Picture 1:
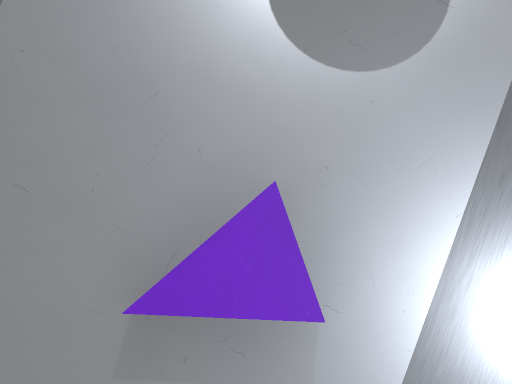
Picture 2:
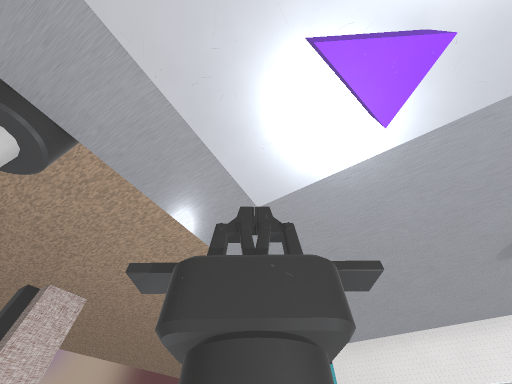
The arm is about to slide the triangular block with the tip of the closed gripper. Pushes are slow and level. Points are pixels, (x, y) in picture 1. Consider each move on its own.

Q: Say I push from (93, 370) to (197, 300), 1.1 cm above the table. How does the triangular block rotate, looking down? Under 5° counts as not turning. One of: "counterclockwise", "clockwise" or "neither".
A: clockwise

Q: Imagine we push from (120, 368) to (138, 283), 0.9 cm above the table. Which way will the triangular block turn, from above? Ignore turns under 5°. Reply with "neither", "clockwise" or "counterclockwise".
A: clockwise

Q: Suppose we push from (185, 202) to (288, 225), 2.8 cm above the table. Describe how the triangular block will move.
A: It slides, and turns clockwise by about 30° (seen from above).
